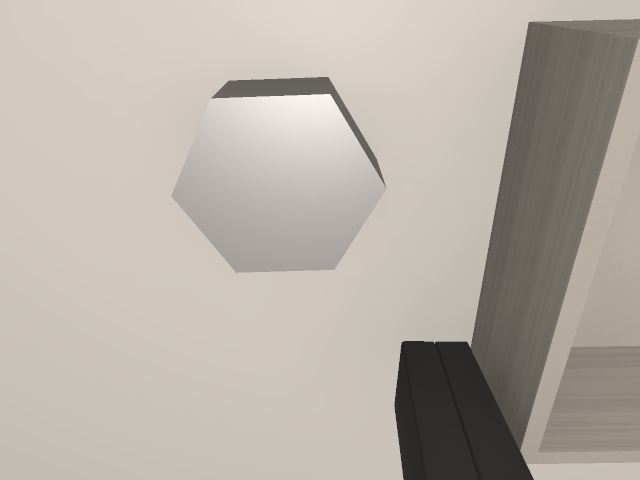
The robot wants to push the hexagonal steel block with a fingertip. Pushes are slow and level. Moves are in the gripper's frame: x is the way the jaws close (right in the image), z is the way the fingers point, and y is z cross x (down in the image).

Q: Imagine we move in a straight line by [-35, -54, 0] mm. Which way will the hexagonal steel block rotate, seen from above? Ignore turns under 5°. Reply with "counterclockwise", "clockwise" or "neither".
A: neither
